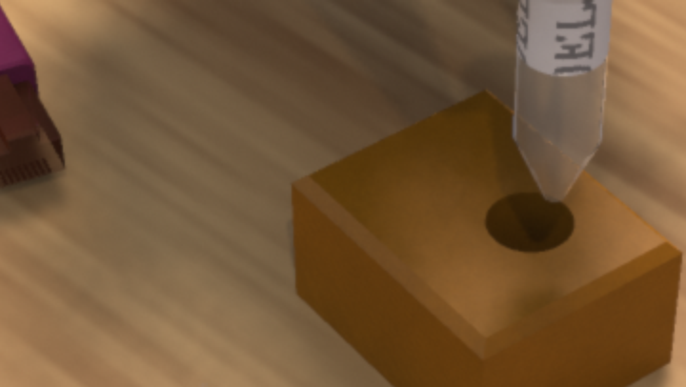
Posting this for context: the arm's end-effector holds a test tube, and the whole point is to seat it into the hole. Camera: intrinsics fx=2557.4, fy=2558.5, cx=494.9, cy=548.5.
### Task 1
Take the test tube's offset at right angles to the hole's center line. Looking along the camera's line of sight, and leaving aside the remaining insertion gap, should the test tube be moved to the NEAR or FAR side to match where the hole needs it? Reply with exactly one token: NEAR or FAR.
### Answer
FAR
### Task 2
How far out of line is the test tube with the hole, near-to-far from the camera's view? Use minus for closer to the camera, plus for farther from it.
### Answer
-8.2 mm
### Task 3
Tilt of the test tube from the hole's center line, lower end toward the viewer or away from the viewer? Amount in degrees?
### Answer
0°
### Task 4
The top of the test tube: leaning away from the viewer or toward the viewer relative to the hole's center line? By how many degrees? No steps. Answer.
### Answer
0°
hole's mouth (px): (529, 222)
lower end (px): (554, 194)
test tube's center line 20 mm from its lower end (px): (560, 75)
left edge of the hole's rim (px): (485, 219)
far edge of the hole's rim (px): (531, 192)
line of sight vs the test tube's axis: 49°
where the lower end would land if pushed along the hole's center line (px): (550, 263)
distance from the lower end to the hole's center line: 8.8 mm
